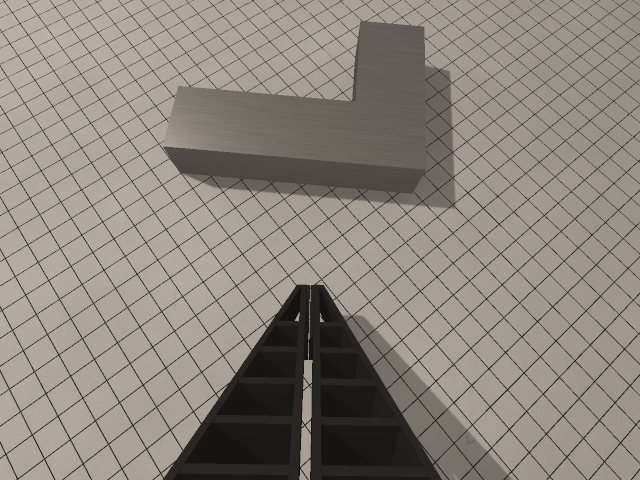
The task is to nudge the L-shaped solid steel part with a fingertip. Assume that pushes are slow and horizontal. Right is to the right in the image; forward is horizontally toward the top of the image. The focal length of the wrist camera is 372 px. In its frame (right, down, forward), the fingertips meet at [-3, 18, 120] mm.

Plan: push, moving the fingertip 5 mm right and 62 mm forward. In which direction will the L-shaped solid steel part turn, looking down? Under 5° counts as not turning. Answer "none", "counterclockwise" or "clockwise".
none

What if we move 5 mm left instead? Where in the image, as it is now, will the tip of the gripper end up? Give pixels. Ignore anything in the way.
[295, 295]

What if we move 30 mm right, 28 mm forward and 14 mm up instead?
[405, 198]

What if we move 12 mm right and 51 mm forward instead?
[344, 158]
